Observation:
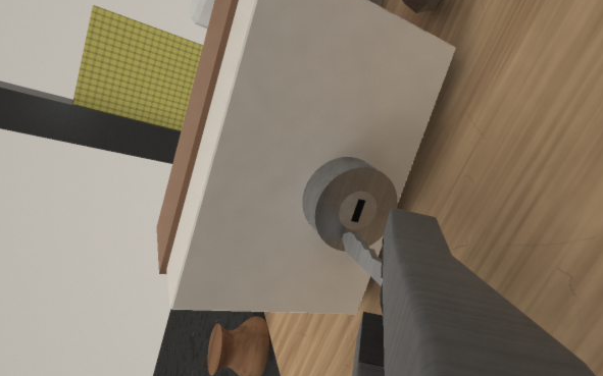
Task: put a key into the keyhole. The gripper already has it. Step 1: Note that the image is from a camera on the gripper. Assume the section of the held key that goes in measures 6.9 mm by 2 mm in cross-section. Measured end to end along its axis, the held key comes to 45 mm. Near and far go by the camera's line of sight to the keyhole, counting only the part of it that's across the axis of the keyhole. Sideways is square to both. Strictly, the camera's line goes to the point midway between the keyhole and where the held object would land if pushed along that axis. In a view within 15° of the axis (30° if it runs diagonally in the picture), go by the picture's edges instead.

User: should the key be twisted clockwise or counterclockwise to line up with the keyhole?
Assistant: clockwise
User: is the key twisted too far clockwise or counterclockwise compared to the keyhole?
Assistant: counterclockwise
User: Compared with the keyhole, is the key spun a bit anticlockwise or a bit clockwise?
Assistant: anticlockwise
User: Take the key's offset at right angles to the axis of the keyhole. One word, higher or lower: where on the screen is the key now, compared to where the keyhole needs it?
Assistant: lower
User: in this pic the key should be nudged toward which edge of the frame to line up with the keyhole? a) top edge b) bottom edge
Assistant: a
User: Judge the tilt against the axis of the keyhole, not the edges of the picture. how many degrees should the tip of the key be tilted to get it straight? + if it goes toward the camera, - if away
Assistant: -8.1°
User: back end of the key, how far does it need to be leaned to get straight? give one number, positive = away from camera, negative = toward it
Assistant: -8.1°
